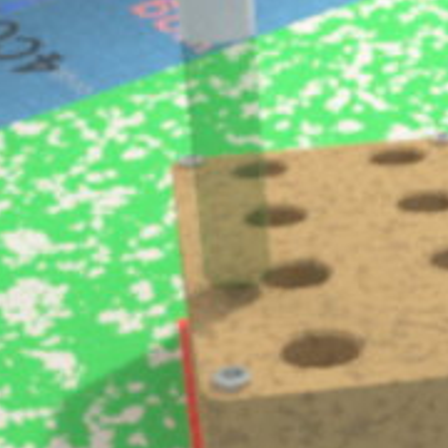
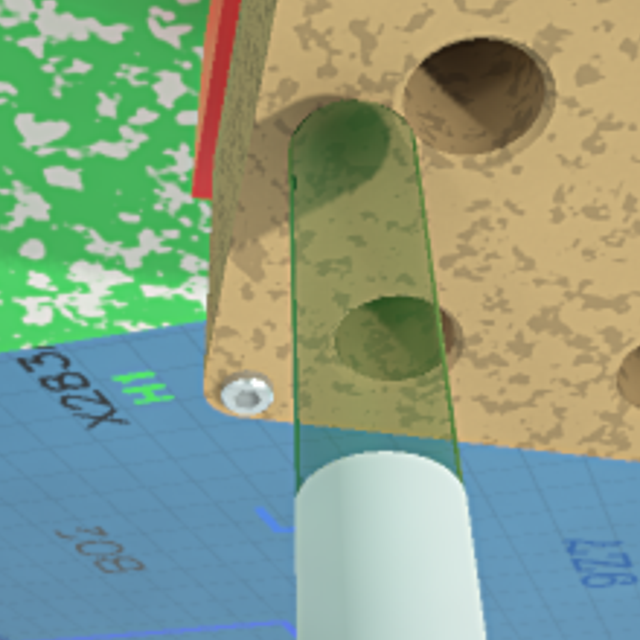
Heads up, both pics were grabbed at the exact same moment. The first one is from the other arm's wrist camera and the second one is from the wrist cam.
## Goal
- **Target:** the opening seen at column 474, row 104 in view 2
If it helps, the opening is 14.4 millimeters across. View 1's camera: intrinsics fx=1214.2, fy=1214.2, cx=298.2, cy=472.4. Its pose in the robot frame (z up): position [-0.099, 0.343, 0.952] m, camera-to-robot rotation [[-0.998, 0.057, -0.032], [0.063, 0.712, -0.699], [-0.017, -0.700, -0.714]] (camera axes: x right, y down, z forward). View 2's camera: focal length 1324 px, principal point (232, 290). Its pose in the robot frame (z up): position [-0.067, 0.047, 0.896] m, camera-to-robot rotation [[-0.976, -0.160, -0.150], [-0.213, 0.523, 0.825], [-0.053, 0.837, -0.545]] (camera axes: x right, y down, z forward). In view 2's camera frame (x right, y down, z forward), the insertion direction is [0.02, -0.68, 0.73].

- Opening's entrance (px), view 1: (293, 273)
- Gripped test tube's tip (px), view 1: (238, 278)
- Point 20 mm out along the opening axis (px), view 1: (288, 176)
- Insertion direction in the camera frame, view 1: [0.05, 0.85, 0.52]
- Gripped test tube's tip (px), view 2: (351, 147)
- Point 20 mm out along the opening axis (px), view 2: (500, 232)
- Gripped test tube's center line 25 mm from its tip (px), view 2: (365, 317)
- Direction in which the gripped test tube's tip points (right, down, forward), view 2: [0.02, -0.68, 0.73]
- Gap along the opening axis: 2.4 mm
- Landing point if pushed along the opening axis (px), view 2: (350, 133)
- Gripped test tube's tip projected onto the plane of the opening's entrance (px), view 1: (239, 289)

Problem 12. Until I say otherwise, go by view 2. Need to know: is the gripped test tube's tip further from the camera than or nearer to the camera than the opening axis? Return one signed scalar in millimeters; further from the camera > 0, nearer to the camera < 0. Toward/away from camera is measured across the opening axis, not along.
1.2

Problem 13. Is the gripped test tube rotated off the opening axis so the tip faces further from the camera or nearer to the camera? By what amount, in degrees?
0°

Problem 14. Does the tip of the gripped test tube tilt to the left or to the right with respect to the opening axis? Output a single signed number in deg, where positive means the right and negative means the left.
0

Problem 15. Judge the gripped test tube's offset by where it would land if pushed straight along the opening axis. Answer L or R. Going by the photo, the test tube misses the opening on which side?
L

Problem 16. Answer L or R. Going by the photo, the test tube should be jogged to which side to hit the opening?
R
